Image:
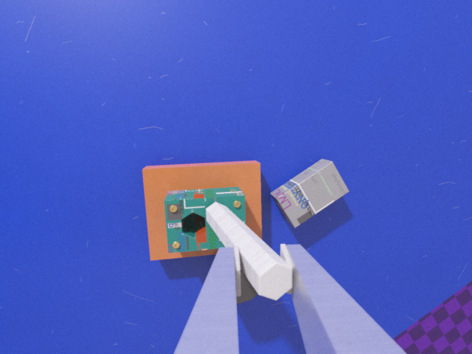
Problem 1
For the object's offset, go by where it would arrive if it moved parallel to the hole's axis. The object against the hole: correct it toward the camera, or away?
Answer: away

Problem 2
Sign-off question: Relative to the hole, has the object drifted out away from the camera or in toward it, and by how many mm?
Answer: In toward the camera, 7 mm

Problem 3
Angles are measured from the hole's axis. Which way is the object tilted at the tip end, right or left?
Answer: Left

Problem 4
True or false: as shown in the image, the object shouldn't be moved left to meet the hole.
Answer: False
